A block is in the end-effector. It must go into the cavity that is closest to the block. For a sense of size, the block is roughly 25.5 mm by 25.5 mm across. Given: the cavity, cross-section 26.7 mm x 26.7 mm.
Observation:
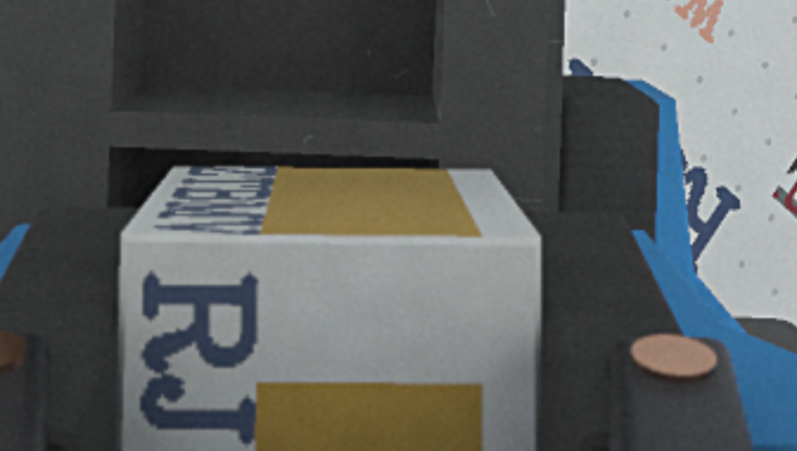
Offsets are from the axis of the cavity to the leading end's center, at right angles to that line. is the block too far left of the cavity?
no

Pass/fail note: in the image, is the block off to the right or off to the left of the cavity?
Off to the right

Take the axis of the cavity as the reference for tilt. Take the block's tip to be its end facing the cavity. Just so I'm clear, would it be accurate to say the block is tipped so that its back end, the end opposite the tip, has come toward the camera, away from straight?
Yes

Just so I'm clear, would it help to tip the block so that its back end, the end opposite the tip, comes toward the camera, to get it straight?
No

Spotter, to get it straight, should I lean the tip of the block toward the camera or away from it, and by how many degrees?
Toward the camera, 3°
